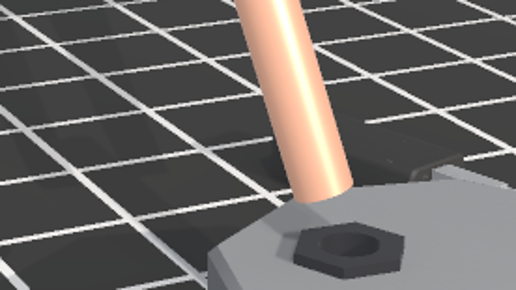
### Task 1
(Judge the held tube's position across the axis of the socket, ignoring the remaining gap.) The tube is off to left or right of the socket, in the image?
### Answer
Left

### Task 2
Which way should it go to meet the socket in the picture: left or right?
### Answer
Right

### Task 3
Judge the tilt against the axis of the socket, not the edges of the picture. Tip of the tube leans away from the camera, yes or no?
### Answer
No

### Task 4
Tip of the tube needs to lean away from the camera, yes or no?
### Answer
Yes

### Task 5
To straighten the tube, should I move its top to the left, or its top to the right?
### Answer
Top to the right

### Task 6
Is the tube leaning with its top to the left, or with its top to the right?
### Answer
Top to the left

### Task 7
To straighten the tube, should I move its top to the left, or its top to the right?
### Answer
Top to the right
